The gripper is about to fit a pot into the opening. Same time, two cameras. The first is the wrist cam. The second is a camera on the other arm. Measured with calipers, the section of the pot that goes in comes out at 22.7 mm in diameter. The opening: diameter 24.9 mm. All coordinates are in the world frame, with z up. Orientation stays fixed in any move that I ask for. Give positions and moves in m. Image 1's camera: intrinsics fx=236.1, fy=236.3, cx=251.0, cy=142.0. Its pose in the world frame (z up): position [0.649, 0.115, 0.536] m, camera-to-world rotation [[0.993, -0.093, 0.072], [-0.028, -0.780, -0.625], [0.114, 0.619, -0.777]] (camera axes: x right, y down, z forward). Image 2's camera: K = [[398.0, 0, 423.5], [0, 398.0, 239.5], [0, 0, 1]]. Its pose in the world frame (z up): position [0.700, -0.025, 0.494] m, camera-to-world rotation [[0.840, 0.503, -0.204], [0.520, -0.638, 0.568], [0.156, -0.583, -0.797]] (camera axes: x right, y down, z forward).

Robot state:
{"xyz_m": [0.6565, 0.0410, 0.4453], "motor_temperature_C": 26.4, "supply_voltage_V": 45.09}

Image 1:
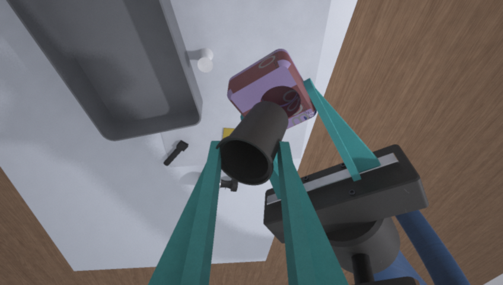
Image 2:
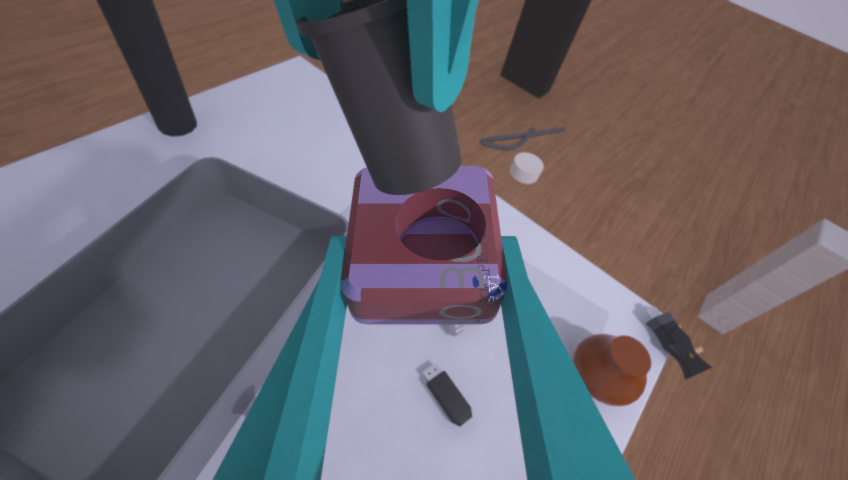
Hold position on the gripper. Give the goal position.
[0.6565, 0.0410, 0.4453]
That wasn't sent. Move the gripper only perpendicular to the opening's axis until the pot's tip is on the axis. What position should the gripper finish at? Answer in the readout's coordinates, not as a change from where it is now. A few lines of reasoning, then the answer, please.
Now at [0.6565, 0.0410, 0.4453]
Move by [0.0078, -0.0008, 0.0009]
x: 0.6565 + 0.0078 = 0.6643
y: 0.0410 - 0.0008 = 0.0402
z: 0.4453 + 0.0009 = 0.4462
=> [0.6643, 0.0402, 0.4462]
